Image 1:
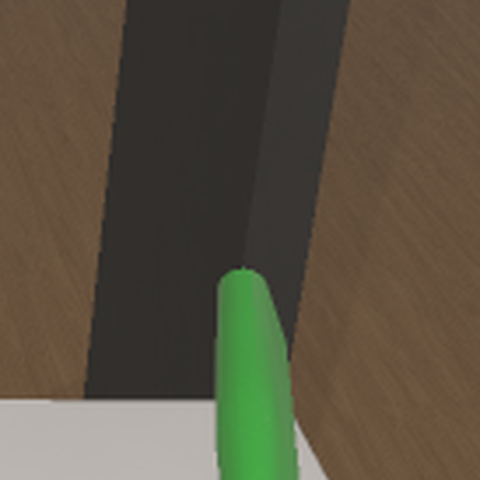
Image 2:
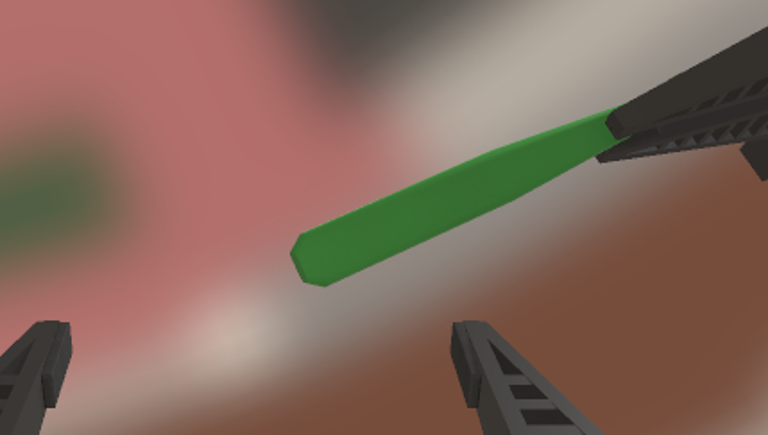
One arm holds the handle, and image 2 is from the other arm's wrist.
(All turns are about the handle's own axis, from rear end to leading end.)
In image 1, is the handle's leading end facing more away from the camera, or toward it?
away
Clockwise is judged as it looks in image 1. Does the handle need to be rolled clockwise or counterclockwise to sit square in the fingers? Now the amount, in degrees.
18 degrees clockwise
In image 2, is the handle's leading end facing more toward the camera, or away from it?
toward
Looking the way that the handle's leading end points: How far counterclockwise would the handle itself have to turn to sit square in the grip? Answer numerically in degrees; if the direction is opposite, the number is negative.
-18
